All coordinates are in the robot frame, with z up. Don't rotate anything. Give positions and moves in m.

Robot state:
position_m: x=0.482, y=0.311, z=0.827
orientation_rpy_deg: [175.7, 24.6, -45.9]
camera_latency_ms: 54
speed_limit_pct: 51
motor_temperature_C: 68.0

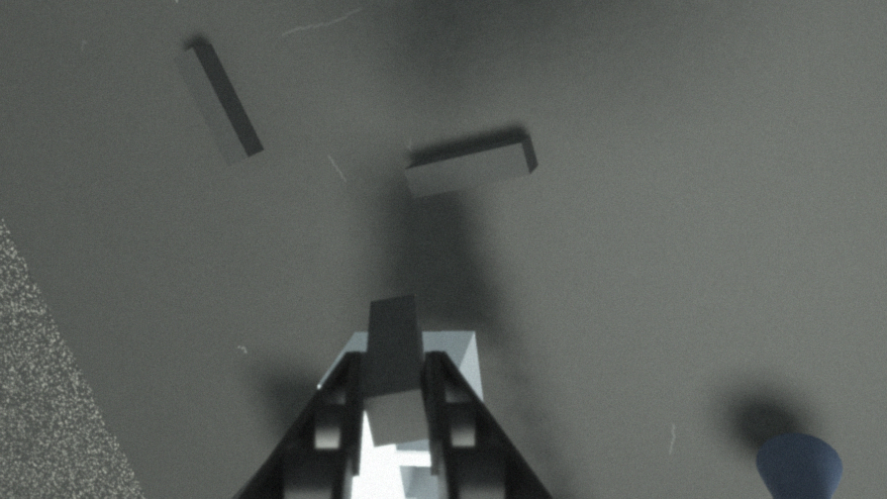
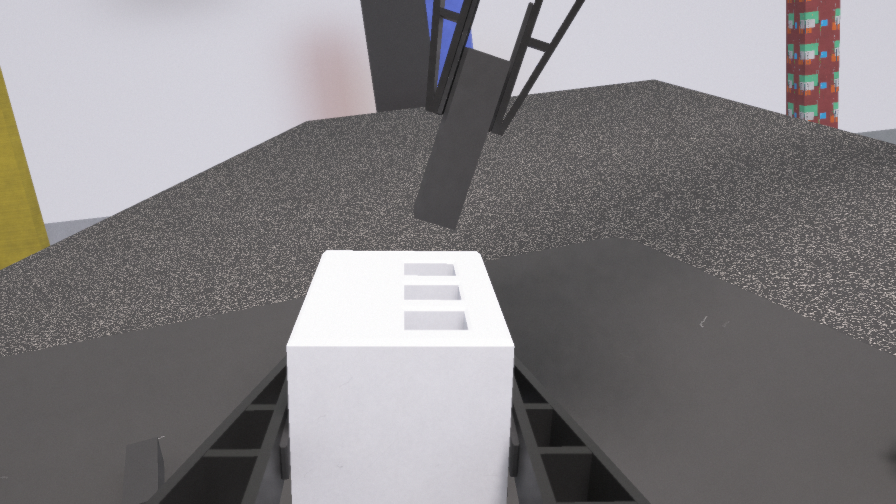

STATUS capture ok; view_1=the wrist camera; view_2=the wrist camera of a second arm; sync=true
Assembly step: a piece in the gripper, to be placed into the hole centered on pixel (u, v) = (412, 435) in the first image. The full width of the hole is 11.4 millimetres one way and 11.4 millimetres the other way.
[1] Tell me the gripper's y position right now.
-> 0.311

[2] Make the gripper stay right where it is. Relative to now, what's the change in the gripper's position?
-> x=0.000, y=0.000, z=0.000
